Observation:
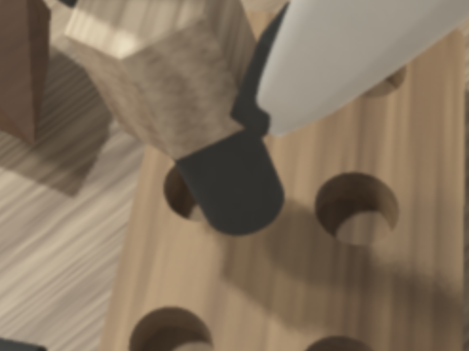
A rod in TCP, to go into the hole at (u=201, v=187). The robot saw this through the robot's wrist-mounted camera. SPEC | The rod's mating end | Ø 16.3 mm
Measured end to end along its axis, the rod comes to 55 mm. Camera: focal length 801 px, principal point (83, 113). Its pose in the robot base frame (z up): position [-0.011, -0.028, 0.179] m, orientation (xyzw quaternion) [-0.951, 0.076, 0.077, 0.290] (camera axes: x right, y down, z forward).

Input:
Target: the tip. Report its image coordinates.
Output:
(243, 200)
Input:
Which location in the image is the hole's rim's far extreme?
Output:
(198, 154)
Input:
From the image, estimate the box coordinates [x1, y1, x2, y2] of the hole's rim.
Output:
[163, 154, 240, 221]
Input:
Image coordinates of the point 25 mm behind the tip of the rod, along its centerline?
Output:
(203, 119)
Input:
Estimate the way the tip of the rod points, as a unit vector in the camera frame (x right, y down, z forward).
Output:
[0.41, 0.64, 0.65]
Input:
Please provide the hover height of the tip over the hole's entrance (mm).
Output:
14.2
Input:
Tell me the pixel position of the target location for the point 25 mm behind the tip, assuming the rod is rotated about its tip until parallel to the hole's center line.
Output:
(239, 134)
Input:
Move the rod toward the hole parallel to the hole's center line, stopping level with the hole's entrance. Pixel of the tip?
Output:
(245, 230)
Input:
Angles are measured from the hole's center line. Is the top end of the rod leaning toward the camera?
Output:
No
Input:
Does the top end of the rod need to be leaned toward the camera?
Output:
Yes
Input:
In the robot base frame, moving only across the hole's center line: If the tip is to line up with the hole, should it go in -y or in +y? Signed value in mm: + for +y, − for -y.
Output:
12.0
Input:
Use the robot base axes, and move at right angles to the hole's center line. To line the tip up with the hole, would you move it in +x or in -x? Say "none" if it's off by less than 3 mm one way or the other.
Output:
-x
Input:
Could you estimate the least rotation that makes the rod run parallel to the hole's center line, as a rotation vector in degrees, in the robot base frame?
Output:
[11, 12, 0]
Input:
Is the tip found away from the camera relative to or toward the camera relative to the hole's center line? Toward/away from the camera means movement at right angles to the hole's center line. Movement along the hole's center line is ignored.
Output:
toward
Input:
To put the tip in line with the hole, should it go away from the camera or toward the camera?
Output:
away
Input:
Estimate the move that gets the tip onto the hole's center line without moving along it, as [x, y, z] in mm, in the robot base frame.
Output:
[-7.0, 12.0, 0.0]
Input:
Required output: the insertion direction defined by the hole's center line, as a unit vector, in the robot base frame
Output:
[0.00, 0.00, -1.00]
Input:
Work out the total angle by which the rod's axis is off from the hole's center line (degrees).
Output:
17
